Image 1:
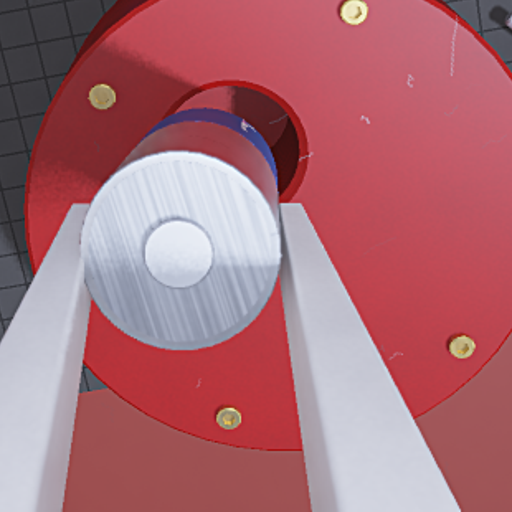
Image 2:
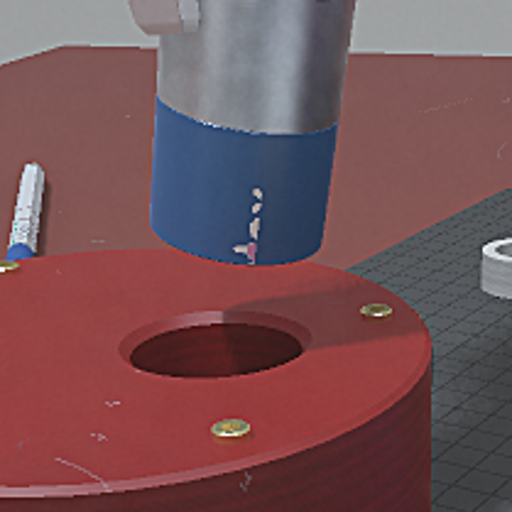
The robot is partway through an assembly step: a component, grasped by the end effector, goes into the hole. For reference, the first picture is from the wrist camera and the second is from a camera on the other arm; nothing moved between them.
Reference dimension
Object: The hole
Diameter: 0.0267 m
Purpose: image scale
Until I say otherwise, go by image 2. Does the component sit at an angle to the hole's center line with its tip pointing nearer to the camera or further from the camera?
further
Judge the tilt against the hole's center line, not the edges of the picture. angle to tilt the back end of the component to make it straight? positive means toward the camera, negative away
-6°
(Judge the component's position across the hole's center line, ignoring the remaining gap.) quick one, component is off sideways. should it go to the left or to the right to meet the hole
to the left
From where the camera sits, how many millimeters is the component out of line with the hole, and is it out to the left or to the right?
4.4 mm, to the right
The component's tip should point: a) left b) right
b
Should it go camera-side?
Yes.
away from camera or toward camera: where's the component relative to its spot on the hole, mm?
away from camera, 2.5 mm
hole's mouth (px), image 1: [230, 154]
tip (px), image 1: [203, 180]
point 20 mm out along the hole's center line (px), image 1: [232, 194]
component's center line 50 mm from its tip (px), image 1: [179, 252]
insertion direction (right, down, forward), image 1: [0.00, -0.26, 0.97]
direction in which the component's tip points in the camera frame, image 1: [0.05, -0.07, 1.00]
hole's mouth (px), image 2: [215, 342]
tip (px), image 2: [236, 231]
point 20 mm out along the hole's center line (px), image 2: [204, 212]
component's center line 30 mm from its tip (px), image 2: [257, 20]
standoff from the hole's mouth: 16.2 mm
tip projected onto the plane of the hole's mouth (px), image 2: [243, 335]
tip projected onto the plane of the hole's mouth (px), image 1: [204, 149]
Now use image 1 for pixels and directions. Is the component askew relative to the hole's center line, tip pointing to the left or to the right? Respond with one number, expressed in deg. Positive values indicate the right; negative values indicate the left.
+3
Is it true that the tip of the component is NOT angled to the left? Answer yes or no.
yes
